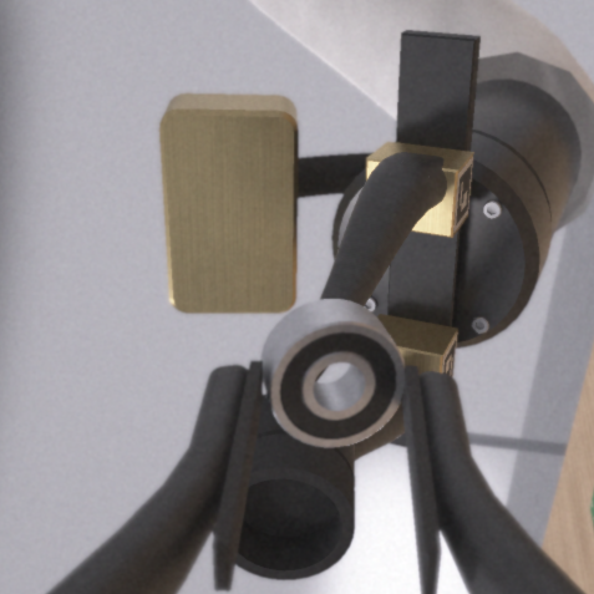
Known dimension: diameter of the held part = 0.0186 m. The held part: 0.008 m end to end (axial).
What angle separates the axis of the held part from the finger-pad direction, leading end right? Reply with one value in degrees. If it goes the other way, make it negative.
-13

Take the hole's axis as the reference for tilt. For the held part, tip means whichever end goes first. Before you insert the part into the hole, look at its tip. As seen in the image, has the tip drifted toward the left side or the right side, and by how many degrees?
The left side, 13 degrees

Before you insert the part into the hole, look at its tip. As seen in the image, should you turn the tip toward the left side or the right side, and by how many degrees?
The right side, 13 degrees

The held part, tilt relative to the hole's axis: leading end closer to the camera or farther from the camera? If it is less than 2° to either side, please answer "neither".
farther

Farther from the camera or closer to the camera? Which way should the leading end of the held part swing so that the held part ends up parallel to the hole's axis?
closer

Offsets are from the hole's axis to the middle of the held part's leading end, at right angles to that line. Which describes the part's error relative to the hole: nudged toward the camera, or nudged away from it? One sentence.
It's nudged toward the camera.

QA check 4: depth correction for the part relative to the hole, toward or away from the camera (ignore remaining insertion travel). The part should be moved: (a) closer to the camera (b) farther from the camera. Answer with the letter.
b
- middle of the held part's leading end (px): [326, 360]
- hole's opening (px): [283, 526]
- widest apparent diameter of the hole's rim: 117 px
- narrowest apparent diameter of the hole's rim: 91 px
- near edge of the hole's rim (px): [286, 479]
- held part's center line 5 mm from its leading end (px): [334, 376]
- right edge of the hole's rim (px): [341, 530]
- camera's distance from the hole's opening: 14.6 cm
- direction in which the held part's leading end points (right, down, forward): [-0.23, -0.37, 0.90]
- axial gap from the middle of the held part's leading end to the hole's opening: 5 mm
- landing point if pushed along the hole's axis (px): [327, 342]
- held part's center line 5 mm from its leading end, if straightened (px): [325, 379]
